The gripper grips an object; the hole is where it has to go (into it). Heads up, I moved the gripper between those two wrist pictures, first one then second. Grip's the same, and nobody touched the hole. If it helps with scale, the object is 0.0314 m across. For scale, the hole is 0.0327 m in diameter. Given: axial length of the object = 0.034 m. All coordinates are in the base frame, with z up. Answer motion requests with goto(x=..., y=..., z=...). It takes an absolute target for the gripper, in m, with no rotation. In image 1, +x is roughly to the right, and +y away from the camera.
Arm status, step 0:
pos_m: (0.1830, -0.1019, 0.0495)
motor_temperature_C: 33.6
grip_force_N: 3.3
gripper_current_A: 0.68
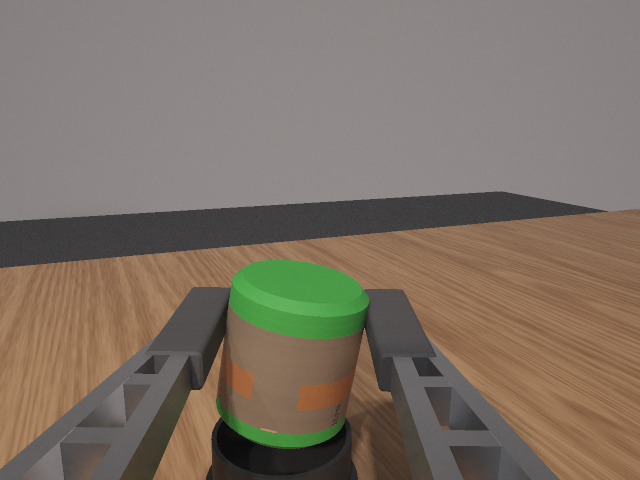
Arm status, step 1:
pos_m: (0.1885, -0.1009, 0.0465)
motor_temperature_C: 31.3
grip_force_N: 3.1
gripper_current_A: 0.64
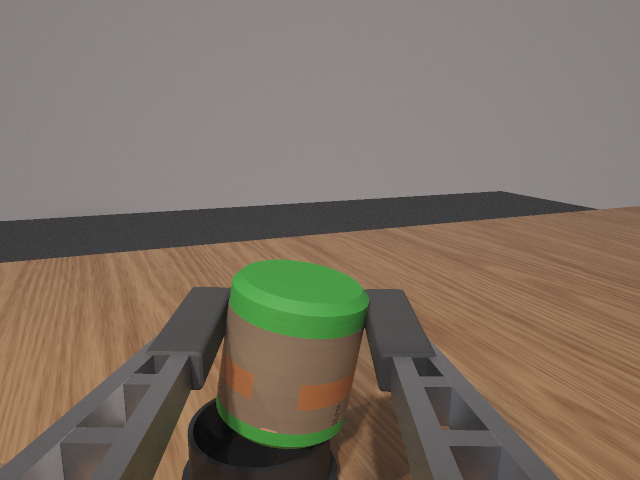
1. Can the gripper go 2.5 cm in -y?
goto(x=0.1885, y=-0.1259, z=0.0465)
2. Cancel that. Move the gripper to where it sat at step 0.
goto(x=0.1830, y=-0.1019, z=0.0495)
